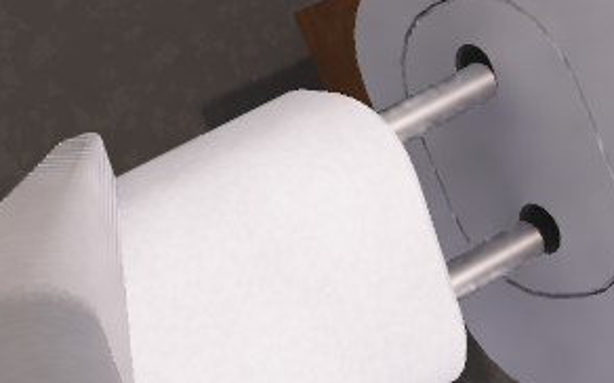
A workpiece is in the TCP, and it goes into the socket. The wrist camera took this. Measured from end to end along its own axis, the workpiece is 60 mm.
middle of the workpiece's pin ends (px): (510, 159)
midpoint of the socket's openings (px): (507, 149)
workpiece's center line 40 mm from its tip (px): (204, 322)
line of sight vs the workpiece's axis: 58°
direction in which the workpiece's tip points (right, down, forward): [0.87, -0.43, 0.24]
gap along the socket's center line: 0.7 mm
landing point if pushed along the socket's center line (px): (514, 157)

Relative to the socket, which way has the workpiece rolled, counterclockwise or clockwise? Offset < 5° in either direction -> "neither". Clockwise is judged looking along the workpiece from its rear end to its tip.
clockwise

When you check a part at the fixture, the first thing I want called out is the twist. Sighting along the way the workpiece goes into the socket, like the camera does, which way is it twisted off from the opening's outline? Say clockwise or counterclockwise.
clockwise

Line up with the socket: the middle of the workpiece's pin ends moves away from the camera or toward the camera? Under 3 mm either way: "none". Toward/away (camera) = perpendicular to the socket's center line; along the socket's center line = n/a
none

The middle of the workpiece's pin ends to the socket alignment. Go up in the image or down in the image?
up

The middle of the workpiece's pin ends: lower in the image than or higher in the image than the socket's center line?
lower

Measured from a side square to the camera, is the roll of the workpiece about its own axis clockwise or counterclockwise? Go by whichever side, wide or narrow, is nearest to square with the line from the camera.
clockwise

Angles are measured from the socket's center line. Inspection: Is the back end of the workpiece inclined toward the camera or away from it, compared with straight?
The back end is inclined 4° away from the camera.

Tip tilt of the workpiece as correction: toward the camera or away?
As correction, the tip should be tilted 4° away from the camera.
